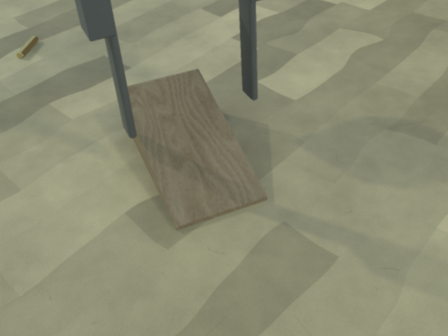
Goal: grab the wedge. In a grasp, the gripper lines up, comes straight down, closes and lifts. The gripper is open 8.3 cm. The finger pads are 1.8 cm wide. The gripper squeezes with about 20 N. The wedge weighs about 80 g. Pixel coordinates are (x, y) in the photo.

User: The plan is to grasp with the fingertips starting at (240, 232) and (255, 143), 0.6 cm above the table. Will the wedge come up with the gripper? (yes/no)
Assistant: no
